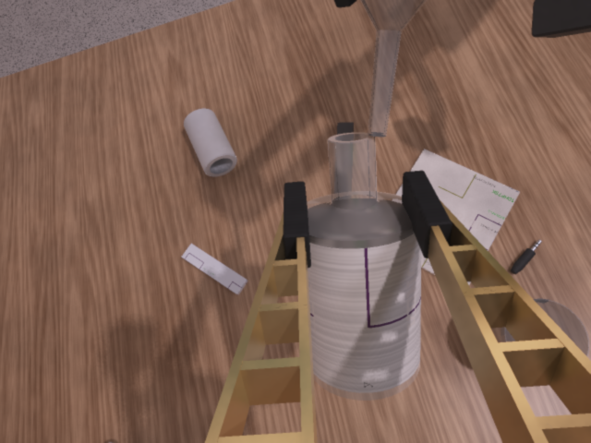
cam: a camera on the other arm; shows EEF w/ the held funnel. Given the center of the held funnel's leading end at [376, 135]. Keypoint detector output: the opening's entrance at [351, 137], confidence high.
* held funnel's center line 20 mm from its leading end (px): [383, 77]
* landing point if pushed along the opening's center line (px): [376, 137]
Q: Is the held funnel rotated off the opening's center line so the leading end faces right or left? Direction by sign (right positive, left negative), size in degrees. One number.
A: -8
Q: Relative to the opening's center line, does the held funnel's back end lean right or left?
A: right
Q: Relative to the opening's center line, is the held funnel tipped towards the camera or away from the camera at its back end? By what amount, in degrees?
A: 3° away
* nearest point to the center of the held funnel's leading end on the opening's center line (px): [351, 135]
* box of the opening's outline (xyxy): [334, 133, 368, 141]
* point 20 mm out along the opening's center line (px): [348, 81]
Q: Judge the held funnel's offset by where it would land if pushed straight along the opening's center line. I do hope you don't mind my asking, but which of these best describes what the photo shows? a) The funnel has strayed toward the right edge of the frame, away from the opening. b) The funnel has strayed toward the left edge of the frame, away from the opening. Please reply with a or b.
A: a
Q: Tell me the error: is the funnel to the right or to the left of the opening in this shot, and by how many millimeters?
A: To the right, 9.4 millimeters
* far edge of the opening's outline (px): [351, 133]
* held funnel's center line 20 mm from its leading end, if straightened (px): [375, 77]
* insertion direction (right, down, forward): [0.10, 0.93, 0.36]
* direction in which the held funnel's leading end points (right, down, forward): [-0.05, 0.94, 0.33]
